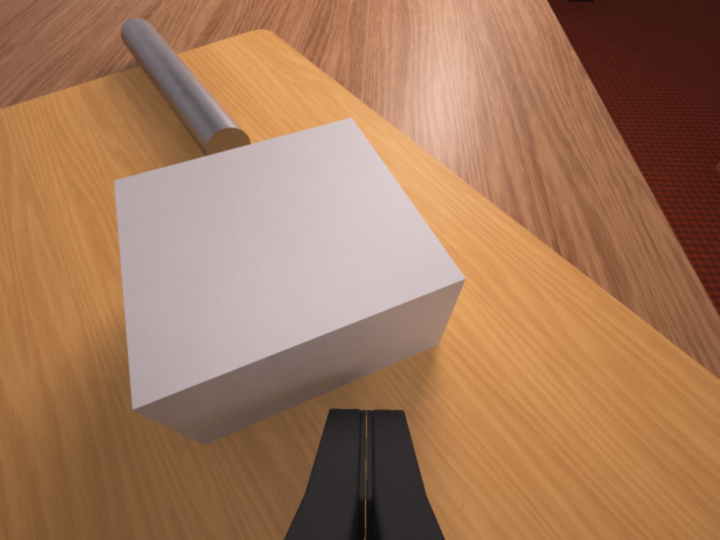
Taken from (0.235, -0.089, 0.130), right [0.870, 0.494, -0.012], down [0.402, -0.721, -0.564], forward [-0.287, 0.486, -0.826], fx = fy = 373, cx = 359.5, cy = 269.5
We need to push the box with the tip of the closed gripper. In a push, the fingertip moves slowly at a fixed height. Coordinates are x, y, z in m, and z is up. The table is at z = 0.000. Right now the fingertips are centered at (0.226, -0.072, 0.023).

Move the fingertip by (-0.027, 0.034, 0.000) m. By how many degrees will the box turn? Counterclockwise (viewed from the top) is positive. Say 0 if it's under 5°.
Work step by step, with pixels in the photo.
The push goes from (366, 439) to (345, 300).
In the photo, it goes mostly up.
The center of mass is at (284, 266).
The push's line passes right of the center of mass.
Pushing up, right of the center of mass, turns it counterclockwise.
Answer: 11

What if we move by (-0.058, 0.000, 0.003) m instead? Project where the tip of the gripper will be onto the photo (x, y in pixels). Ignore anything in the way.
(200, 337)

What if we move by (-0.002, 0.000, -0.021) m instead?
(360, 448)

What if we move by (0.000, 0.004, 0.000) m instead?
(372, 426)
